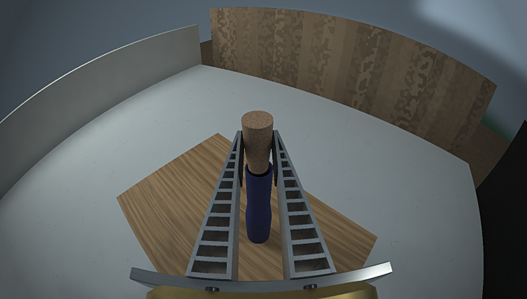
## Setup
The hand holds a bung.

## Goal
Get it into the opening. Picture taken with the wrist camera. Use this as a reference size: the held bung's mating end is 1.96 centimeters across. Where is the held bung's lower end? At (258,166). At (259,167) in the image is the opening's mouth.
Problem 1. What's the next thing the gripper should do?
Shift the bung 0.8 mm to the right and 0.9 mm away from the viewer. Then guide it straight in.
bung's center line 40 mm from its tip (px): (257,125)
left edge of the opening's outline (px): (246,167)
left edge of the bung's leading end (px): (248,166)
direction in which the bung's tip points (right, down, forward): [-0.01, 0.73, 0.68]
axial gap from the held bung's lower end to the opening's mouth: 2.1 mm
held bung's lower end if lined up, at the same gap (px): (259,165)
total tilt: 1°
